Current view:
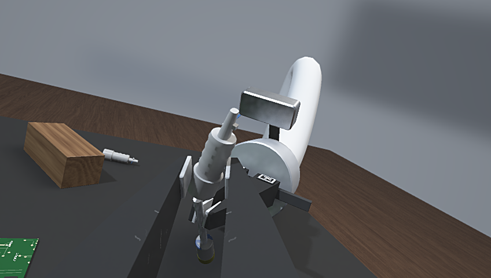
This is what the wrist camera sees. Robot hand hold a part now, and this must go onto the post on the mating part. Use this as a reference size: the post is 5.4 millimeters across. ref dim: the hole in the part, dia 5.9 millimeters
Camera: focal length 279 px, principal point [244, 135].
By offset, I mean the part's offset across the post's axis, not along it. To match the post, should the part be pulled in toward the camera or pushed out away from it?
Pushed out

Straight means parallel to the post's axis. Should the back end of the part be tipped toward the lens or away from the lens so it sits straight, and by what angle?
Toward the lens, 5°

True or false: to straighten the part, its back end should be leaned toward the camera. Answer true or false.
true

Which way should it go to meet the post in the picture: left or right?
Left

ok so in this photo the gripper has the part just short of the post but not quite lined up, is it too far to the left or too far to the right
too far to the right

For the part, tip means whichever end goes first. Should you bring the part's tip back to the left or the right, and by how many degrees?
The right, 22°

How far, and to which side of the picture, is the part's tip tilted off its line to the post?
22° to the left

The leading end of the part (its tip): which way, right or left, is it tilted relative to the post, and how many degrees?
Left, 22°
